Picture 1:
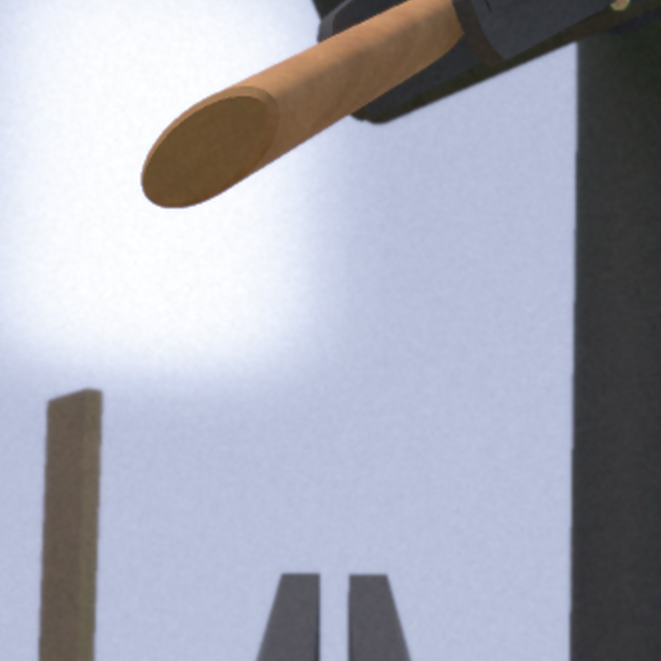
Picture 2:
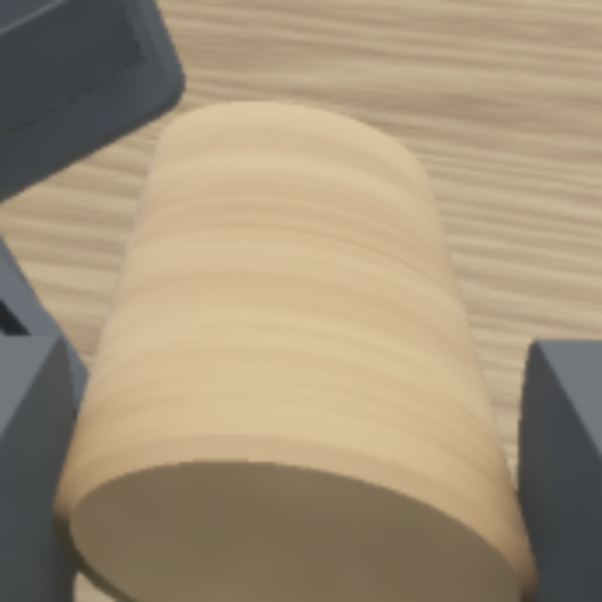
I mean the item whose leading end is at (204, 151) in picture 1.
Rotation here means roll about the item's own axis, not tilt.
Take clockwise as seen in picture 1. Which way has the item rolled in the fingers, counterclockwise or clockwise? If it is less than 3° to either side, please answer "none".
Counterclockwise

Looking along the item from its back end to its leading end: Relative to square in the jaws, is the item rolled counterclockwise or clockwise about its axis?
Clockwise

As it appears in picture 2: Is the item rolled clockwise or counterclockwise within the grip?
Clockwise
